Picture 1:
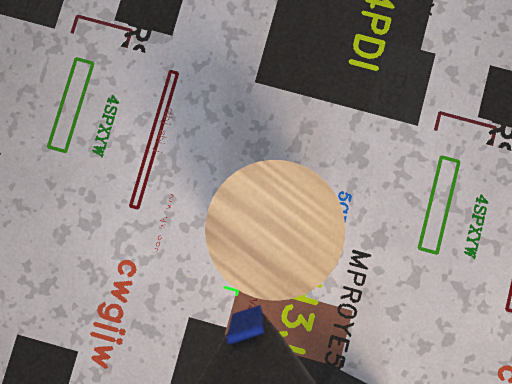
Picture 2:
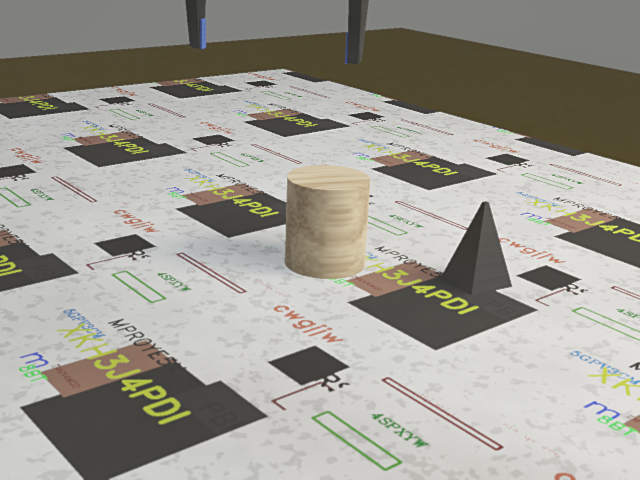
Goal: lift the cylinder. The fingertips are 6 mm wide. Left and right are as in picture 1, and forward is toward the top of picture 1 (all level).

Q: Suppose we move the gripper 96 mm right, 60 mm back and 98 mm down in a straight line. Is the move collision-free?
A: Yes.
